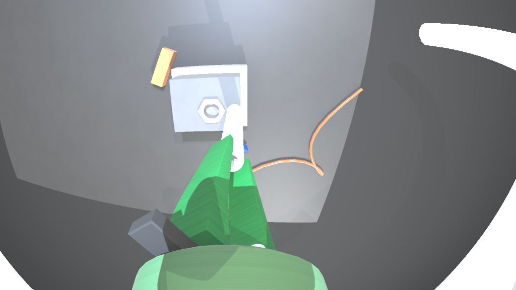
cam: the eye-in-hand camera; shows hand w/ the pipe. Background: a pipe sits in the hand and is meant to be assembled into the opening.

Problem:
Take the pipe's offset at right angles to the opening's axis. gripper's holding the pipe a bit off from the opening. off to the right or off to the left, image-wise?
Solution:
to the right

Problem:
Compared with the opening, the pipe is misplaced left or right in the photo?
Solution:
Right
